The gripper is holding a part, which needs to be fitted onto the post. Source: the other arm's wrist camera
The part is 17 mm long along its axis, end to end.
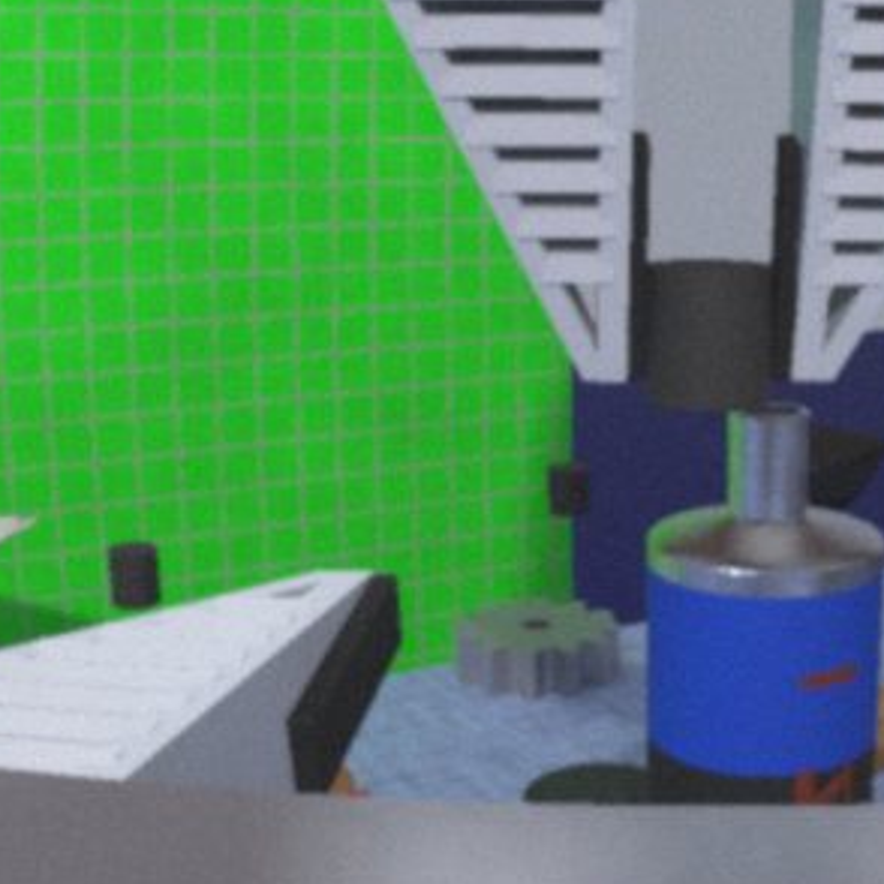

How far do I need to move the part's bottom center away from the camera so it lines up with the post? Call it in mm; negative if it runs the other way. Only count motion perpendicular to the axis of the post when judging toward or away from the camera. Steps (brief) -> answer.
Bottom at [707, 400], post at [769, 410]
Gap along the axis ≈ 2.6 mm
Pushed straight on, it lands at [707, 421]
Its miss has a component of 12.5 px closer to the camera
Scale that way ≈ 1.56 px/mm
Offset = 12.5 / 1.56 = 8.0 mm
=> 8.0

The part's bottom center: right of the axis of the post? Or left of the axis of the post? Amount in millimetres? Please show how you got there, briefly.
Bottom at [707, 400], post at [769, 410]
Gap along the axis ≈ 2.6 mm
Pushed straight on, it lands at [707, 421]
Its miss has a component of 61.9 px left
Scale that way ≈ 7.91 px/mm
Offset = 61.9 / 7.91 = 7.8 mm
=> Left, 7.8 mm

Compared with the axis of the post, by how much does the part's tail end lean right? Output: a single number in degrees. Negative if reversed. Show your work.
Bottom at [707, 400]
10 mm back along its center line: [709, 320]
If it were straight, that would be at [709, 320]
The difference has a component of 0.0 px right
At about 8.17 px/mm, that's 0.0 / 8.17 = 0.0 mm
Its tail end leans asin(0.0 / 10) = 0° that way
=> 0
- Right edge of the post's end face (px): [809, 410]
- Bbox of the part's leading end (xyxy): [645, 389, 770, 413]
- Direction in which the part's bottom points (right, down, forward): [-0.02, 0.99, 0.15]
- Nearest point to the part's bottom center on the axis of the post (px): [770, 390]
